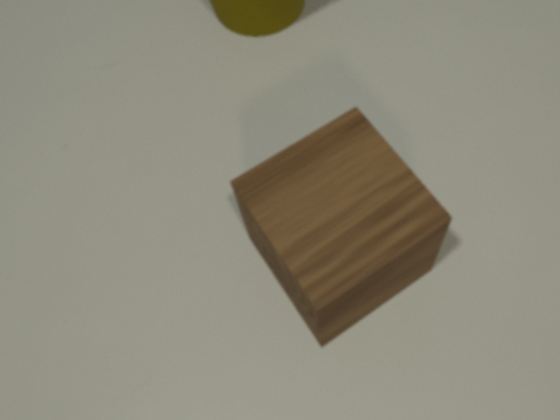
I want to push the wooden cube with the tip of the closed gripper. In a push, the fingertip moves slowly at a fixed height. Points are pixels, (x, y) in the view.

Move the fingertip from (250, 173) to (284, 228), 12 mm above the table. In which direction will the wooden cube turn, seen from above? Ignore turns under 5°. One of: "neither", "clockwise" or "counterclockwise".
counterclockwise
